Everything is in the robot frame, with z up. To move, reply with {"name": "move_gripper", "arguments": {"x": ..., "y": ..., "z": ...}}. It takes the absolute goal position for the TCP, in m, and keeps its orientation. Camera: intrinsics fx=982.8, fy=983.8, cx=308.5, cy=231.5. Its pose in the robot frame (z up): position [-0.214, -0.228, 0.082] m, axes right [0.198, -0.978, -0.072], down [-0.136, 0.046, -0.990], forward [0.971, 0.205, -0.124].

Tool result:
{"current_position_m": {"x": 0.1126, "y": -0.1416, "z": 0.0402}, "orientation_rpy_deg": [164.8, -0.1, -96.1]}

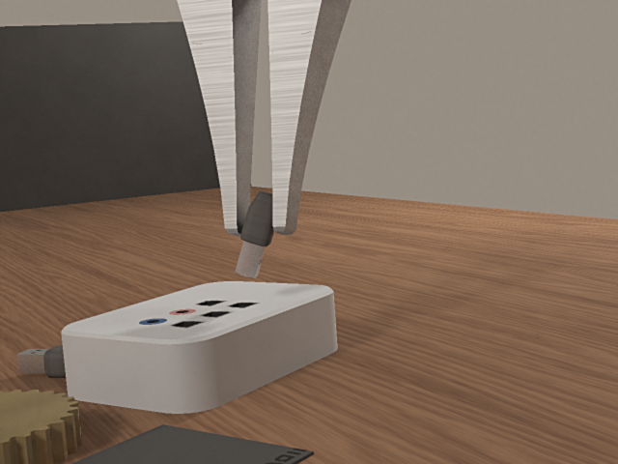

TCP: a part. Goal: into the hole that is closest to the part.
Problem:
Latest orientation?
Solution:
[164.8, -0.1, -96.1]
